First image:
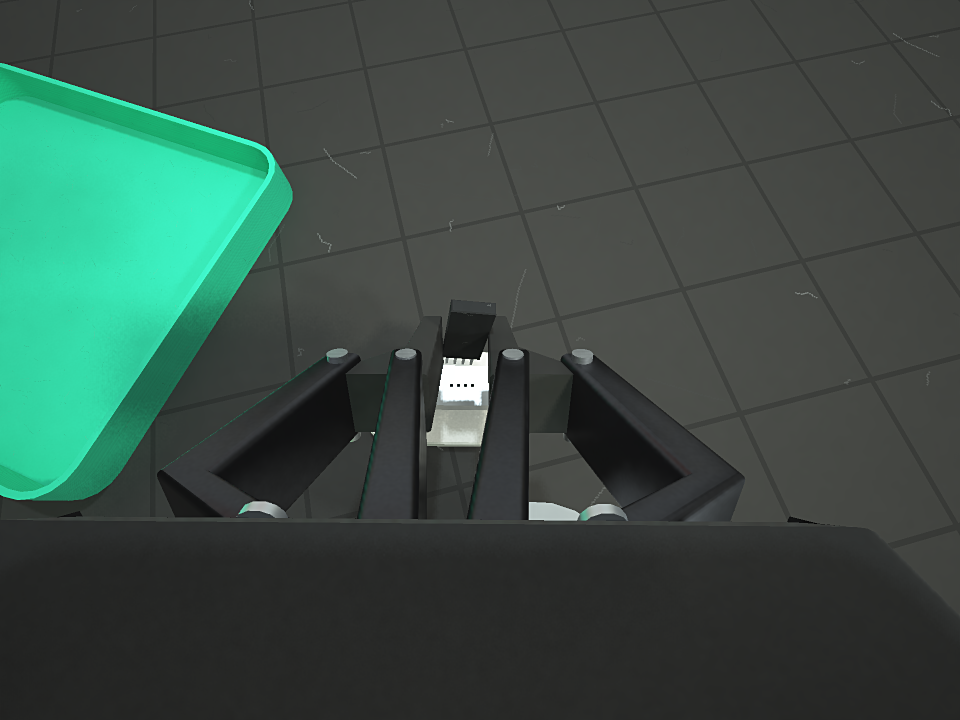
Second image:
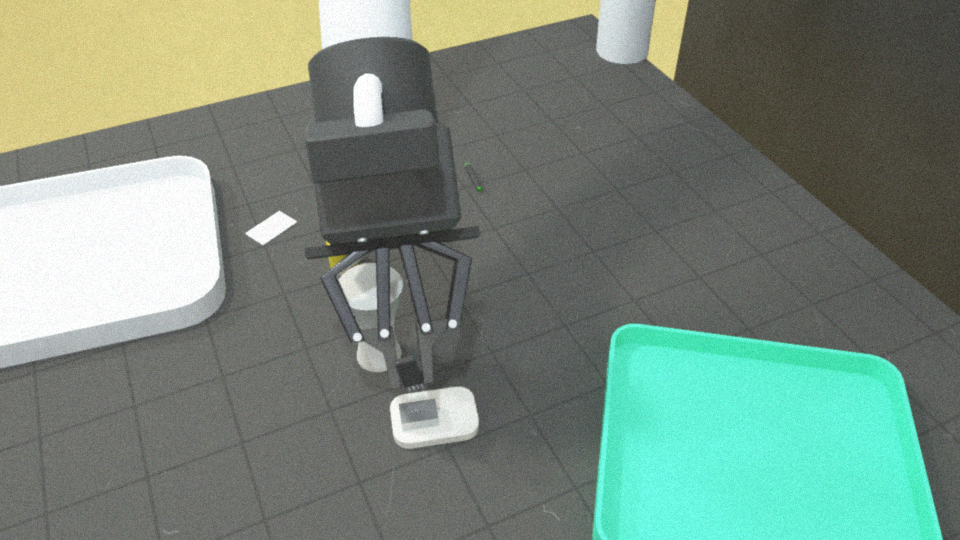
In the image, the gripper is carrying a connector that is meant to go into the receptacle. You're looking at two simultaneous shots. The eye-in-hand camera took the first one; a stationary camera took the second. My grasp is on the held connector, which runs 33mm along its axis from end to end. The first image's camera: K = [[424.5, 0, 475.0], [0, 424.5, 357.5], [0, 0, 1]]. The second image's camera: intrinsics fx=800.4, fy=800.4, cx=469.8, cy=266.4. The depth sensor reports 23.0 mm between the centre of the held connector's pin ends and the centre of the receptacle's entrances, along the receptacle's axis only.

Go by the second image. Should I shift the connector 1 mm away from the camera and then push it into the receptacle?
Not yet. Tilt the connector's top 9 degrees right and 7 degrees away from the camera, pivoting on its tip. Then make that move, and guide it straight in.

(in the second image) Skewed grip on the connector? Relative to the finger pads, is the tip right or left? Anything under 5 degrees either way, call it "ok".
right
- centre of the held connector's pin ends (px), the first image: [458, 363]
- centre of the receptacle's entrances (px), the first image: [461, 385]
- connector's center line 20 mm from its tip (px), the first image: [467, 331]
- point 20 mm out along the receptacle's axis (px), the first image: [459, 368]
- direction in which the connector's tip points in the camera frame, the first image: [-0.15, 0.43, 0.89]
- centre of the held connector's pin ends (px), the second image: [416, 388]
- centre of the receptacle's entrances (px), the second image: [418, 411]
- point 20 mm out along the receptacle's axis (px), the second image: [416, 390]
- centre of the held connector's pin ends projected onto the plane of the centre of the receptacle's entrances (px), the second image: [418, 412]
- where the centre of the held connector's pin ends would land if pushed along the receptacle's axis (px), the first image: [461, 383]
